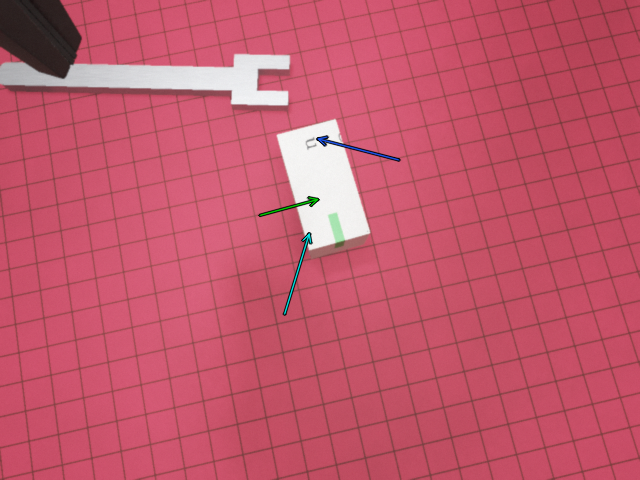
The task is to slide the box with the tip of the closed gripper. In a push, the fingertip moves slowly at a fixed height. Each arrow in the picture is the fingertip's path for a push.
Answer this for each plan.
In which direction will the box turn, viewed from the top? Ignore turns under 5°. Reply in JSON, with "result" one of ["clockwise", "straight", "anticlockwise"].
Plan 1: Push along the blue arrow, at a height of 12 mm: {"result": "anticlockwise"}
